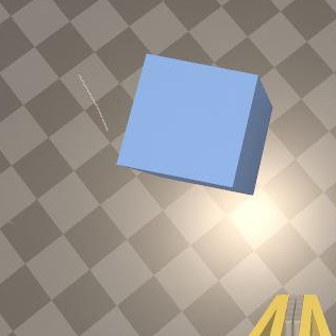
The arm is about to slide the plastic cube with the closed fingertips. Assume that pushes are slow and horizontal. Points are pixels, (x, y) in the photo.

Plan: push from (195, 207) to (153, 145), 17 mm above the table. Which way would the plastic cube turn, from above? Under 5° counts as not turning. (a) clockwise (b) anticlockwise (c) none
a
